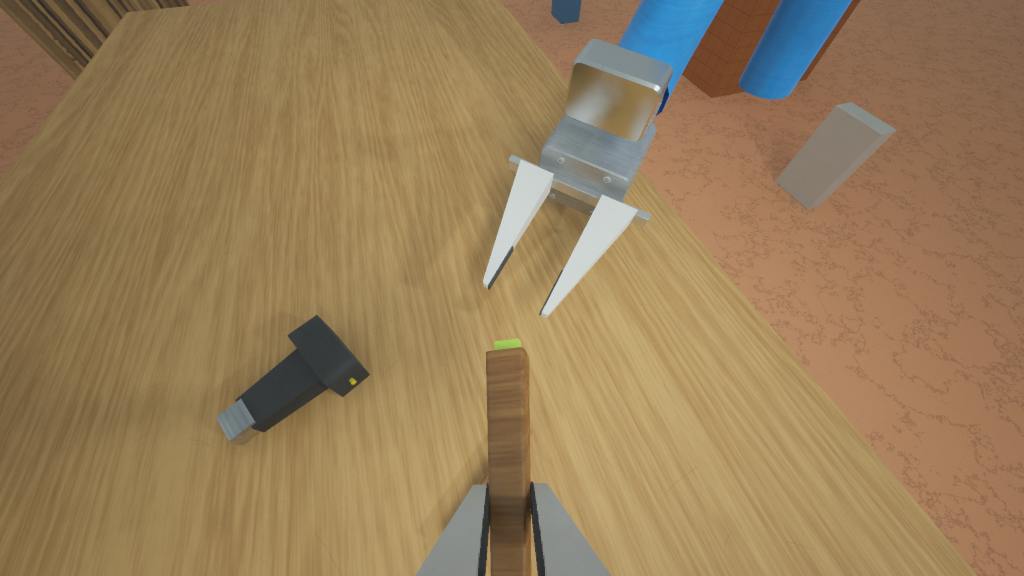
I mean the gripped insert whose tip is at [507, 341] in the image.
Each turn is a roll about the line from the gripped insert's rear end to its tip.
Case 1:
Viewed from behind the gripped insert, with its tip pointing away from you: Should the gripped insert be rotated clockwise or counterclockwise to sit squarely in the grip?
Clockwise
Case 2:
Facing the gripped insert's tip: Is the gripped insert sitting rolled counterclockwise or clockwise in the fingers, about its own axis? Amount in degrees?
14 deg clockwise
